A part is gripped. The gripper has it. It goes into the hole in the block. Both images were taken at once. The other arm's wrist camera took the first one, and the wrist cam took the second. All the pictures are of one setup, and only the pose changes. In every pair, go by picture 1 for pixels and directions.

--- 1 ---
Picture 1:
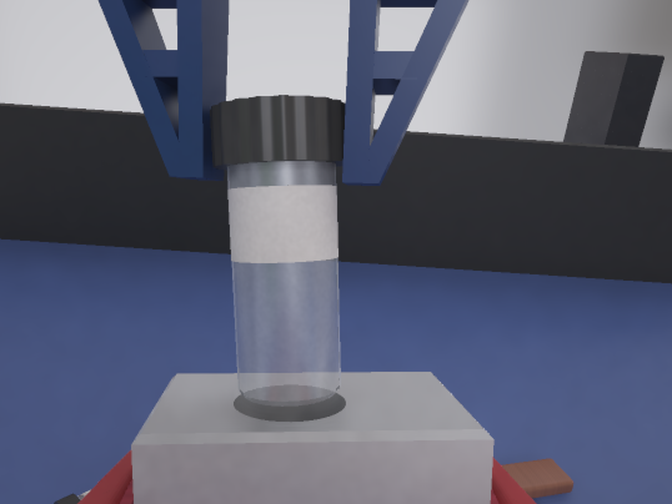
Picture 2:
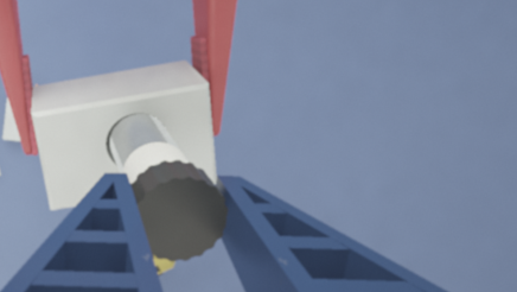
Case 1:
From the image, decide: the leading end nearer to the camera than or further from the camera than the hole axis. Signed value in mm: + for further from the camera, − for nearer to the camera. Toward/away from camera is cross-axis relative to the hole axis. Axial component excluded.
-2
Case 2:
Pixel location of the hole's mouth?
(289, 401)

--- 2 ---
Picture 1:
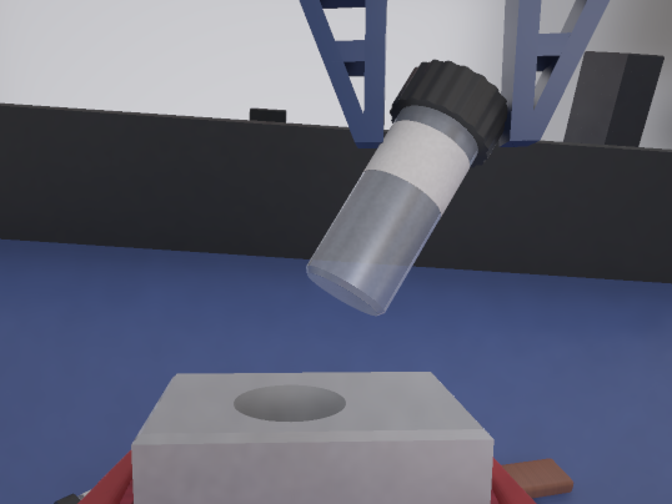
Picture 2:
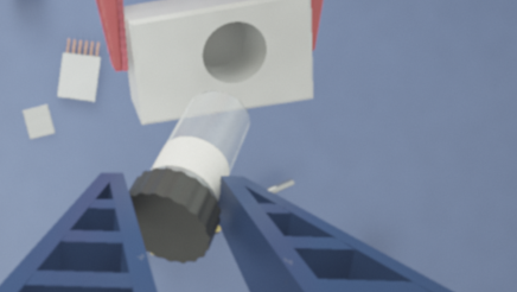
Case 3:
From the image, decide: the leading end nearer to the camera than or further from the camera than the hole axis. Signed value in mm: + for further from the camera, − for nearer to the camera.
12
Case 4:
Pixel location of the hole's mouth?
(289, 401)
